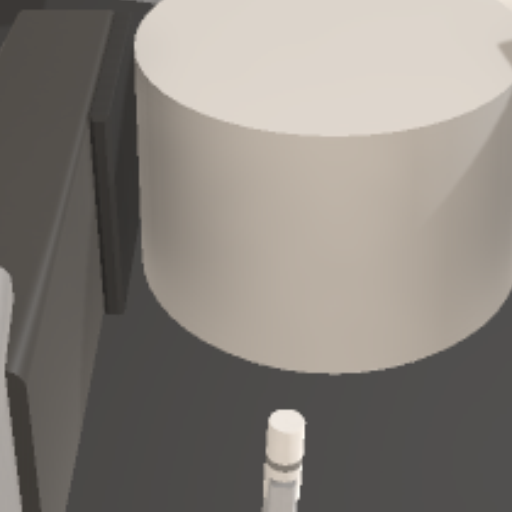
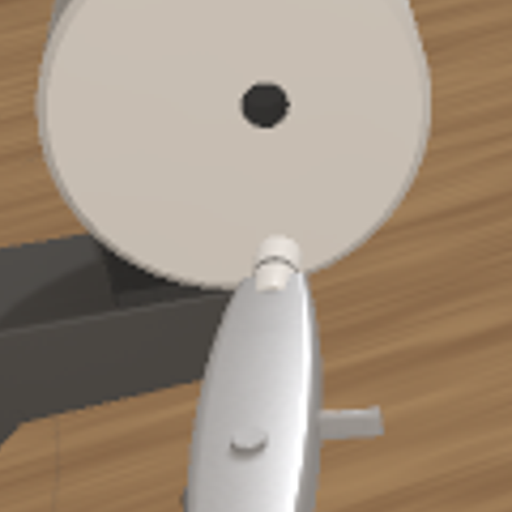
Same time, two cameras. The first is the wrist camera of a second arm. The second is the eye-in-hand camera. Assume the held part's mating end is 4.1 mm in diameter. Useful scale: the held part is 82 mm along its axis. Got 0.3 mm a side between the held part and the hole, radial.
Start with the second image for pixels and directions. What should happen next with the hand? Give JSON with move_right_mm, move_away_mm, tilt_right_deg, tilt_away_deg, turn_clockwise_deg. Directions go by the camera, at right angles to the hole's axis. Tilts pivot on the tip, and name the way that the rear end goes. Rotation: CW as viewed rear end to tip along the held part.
{"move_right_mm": -0.1, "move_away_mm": -5.2, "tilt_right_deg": 6, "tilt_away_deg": -4, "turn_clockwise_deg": 0}
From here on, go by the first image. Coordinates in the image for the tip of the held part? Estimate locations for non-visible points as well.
(286, 420)
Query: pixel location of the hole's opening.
(334, 229)
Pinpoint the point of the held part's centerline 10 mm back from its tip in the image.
(280, 502)
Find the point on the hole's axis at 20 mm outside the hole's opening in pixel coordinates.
(333, 389)
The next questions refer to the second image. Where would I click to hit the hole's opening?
(265, 105)
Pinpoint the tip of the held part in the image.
(278, 255)
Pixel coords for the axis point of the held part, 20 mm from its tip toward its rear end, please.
(264, 378)
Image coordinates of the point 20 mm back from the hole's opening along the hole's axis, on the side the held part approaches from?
(271, 184)
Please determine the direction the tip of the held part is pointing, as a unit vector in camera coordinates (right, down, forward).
[0.10, -0.49, 0.87]
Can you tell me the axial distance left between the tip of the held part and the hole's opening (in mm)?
24.0
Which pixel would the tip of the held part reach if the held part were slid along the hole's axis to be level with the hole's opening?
(270, 155)
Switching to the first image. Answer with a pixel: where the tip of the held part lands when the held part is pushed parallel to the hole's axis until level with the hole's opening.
(285, 230)
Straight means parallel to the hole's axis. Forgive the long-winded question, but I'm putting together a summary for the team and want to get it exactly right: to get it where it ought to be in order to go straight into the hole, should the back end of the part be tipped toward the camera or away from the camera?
Away
